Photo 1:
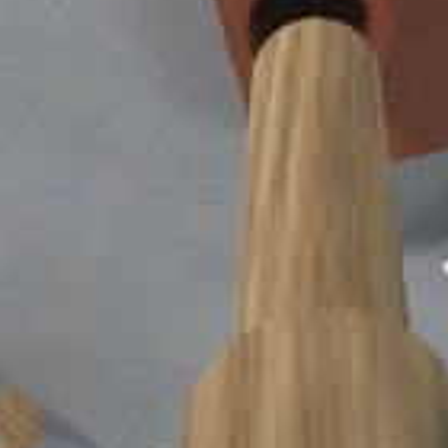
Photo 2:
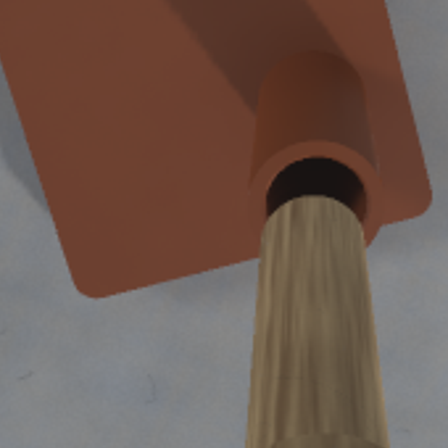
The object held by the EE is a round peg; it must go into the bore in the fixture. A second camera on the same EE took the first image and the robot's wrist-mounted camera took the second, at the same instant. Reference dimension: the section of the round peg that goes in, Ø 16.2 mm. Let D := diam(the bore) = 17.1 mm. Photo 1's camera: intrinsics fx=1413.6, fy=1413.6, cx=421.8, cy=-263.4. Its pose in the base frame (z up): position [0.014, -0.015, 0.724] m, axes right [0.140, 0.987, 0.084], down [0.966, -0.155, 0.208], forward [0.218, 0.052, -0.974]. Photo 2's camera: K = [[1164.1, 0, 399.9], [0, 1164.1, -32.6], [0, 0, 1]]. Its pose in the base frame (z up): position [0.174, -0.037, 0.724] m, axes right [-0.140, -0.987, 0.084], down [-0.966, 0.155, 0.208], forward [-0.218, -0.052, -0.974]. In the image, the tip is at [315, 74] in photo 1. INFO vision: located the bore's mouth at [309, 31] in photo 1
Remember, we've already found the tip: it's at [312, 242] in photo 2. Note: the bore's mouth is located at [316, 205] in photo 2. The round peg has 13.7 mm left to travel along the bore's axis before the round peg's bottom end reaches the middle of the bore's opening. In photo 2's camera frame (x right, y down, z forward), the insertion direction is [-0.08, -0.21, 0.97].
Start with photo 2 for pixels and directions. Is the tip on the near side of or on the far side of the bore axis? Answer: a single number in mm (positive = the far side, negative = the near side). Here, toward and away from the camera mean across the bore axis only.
0.0
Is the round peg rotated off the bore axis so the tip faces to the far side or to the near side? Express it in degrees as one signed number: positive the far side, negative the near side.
0.0
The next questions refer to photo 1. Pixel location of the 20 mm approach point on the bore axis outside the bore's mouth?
[310, 97]
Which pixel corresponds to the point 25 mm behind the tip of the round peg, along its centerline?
[318, 172]
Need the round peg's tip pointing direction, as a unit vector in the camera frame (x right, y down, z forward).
[-0.08, -0.21, 0.97]
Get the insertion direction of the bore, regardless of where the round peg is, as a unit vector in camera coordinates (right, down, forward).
[-0.08, -0.21, 0.97]
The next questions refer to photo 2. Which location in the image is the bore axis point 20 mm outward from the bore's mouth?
[318, 259]
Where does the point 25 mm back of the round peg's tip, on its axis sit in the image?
[314, 322]
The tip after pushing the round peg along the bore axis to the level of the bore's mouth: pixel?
[311, 206]
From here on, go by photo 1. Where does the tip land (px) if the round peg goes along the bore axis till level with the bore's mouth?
[314, 30]
